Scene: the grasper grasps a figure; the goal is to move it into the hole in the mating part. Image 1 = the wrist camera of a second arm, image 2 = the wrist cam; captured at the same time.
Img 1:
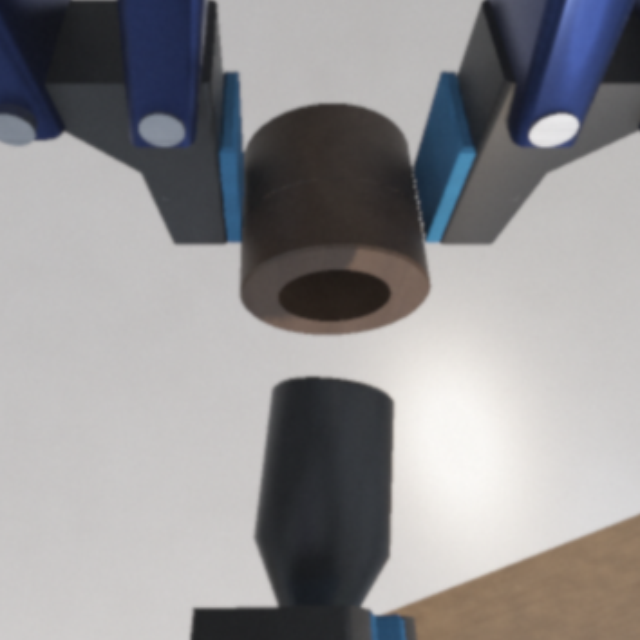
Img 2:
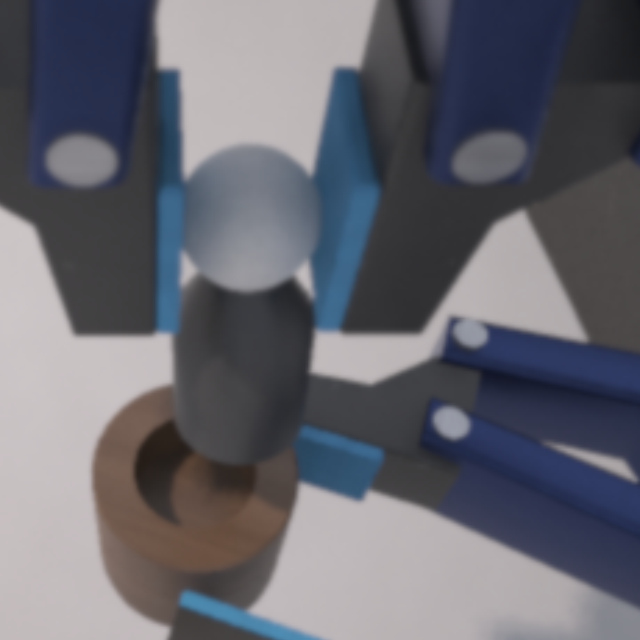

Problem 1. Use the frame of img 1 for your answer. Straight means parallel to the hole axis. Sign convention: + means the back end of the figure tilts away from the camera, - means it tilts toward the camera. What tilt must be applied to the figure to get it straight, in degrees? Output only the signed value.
-4
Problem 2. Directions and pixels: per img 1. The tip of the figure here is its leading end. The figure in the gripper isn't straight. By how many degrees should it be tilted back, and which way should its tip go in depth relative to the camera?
4°, tip away from the camera
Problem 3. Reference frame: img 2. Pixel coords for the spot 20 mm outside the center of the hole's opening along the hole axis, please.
(202, 388)
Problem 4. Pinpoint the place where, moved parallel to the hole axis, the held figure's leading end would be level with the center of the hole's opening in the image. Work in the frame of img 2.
(229, 470)
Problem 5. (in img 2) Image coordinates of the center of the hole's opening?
(195, 469)
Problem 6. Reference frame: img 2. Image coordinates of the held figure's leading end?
(238, 413)
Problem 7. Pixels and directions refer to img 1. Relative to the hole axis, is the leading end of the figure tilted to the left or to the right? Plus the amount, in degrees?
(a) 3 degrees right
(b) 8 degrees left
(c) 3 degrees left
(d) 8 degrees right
d
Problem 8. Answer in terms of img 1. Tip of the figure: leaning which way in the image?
Right
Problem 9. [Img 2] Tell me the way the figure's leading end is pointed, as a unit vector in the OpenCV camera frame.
[0.05, 0.67, 0.74]
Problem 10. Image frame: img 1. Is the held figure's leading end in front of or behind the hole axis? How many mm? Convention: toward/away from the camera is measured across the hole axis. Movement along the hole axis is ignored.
4.2 mm in front
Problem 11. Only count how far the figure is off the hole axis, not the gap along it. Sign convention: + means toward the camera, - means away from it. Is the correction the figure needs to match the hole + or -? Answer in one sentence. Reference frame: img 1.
The correction is -.
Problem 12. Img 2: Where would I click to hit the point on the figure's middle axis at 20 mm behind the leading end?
(244, 286)
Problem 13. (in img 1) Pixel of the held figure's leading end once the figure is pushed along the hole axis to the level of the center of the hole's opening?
(326, 283)
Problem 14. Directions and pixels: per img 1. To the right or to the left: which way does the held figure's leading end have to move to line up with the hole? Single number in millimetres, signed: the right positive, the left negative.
0.9
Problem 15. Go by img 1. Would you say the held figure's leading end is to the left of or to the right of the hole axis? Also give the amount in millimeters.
0.9 mm left
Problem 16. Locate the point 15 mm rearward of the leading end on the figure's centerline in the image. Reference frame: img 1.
(321, 534)
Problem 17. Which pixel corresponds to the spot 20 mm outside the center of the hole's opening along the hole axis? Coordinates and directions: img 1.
(343, 448)
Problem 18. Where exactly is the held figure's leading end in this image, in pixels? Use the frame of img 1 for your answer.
(332, 393)
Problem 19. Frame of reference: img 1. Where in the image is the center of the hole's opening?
(334, 297)
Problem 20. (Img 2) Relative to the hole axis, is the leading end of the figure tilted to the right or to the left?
Right
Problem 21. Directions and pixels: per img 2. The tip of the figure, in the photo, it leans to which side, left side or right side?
right
